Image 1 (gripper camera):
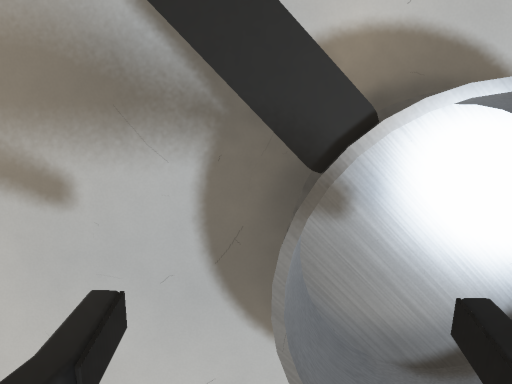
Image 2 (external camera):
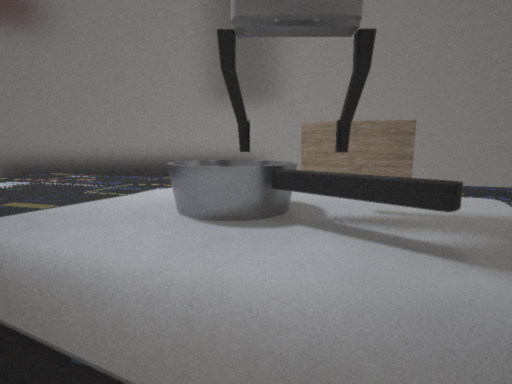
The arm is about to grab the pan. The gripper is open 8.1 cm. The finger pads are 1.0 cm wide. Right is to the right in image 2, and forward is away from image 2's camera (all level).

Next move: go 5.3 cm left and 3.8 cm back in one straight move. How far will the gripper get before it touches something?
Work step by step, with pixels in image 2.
Path of the gripper's tip: (293, 152) to (233, 152)
Height above the table: 5.4 cm to 5.4 cm
Nothing is in the way.
Answer: All the way
